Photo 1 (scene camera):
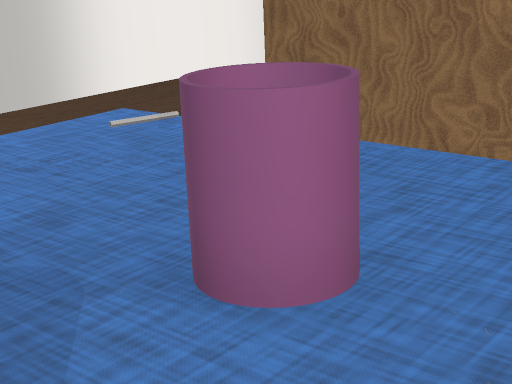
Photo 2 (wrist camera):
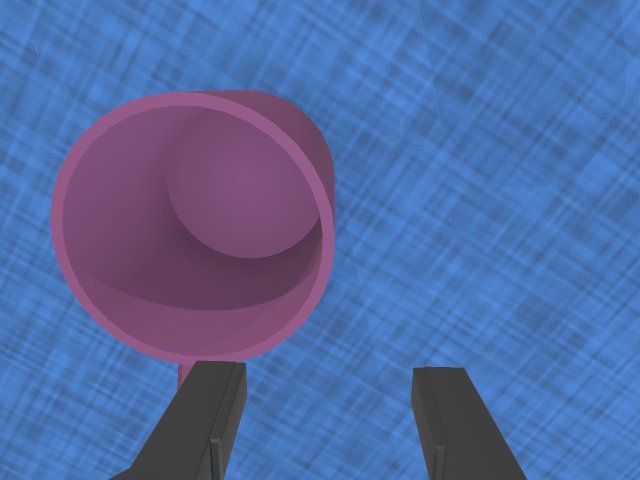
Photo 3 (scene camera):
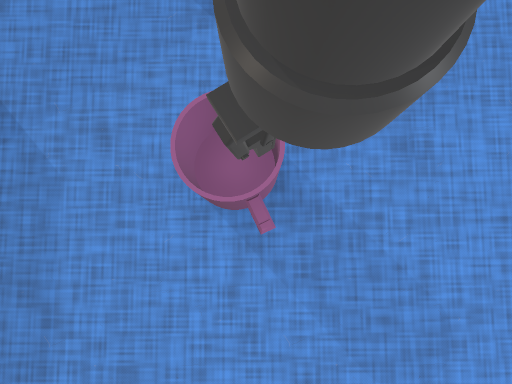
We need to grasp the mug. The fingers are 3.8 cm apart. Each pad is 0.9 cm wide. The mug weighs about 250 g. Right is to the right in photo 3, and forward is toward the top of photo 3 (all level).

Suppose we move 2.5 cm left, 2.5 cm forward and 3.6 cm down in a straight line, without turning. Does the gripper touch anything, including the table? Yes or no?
No
